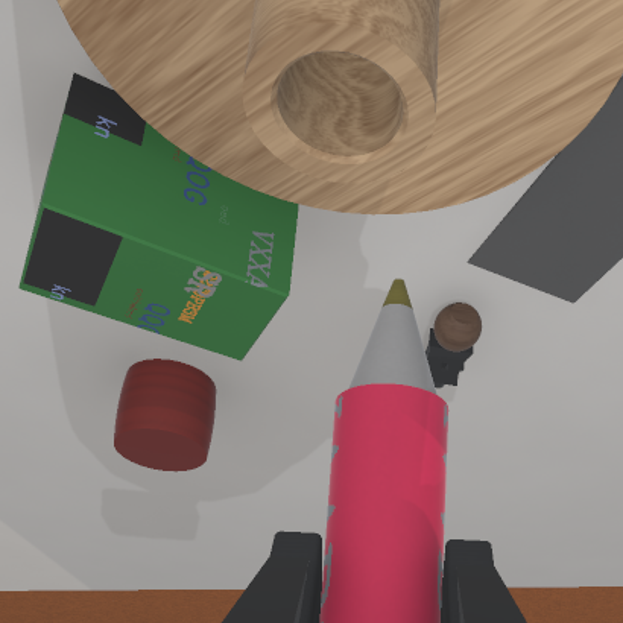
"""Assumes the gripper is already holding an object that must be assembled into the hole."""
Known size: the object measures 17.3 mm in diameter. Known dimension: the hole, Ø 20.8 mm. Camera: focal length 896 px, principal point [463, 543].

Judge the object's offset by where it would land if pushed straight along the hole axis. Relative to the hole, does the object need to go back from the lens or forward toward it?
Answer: Forward toward the lens, 4.1 mm.
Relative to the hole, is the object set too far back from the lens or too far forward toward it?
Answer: Too far back from the lens, 4.1 mm.
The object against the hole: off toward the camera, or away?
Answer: away
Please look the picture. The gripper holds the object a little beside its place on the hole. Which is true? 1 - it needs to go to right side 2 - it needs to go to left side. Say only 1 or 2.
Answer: 2
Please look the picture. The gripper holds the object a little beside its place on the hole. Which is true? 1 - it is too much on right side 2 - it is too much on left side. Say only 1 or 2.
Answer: 1
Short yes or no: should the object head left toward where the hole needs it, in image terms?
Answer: Yes
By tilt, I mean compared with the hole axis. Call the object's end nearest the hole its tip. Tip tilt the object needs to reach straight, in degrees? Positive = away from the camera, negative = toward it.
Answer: +8°
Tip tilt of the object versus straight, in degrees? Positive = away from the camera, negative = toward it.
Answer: -8°
